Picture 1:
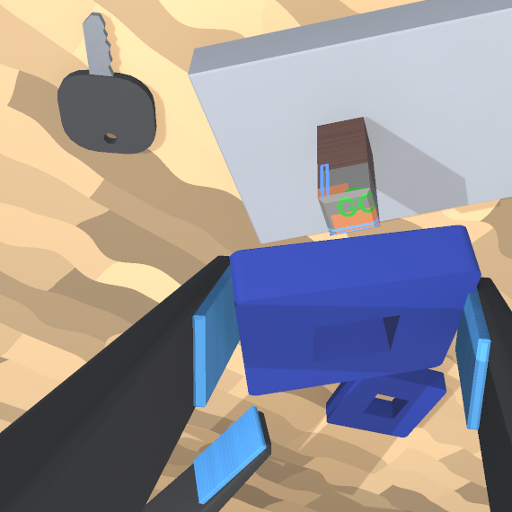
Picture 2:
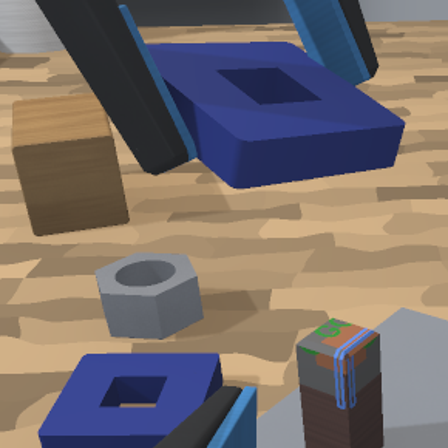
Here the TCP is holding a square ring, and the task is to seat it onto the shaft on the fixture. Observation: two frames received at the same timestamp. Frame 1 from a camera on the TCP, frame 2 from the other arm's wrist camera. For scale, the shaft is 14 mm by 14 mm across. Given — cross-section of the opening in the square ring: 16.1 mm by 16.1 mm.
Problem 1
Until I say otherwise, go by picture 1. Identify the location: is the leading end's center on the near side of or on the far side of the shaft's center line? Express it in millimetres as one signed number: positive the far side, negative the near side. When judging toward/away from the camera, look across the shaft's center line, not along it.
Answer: -18
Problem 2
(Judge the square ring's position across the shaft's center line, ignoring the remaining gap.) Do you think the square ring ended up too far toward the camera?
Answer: Yes
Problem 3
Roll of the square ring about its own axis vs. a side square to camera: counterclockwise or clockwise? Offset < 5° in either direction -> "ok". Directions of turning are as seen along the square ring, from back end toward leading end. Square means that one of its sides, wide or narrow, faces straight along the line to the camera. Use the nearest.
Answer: Clockwise
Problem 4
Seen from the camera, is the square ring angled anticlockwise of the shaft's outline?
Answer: No
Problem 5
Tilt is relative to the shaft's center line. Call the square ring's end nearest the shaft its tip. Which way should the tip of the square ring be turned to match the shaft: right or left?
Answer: Right
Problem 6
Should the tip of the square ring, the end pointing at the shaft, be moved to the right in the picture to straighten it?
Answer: Yes
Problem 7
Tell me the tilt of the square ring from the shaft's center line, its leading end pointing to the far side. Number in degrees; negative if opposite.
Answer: -14.7
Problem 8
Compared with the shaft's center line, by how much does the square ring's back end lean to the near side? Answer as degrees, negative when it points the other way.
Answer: -14.7
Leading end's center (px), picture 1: (345, 294)
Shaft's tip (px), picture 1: (349, 215)
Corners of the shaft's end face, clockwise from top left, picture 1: (323, 203), (366, 195), (375, 227), (333, 234)
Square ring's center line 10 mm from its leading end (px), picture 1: (354, 339)
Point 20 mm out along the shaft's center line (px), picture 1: (353, 269)
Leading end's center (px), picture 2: (261, 130)
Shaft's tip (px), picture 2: (337, 334)
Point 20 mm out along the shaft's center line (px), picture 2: (332, 255)
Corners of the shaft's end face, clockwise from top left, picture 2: (303, 338), (332, 317), (371, 330), (343, 351)
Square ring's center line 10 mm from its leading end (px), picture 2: (269, 85)
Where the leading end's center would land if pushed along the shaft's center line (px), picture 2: (280, 312)
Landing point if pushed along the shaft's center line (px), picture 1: (339, 161)
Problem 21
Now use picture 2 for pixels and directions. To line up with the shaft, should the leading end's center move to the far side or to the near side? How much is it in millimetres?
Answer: 12 mm to the near side
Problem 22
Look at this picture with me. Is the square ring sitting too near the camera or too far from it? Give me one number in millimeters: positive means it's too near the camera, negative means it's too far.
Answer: -12 mm
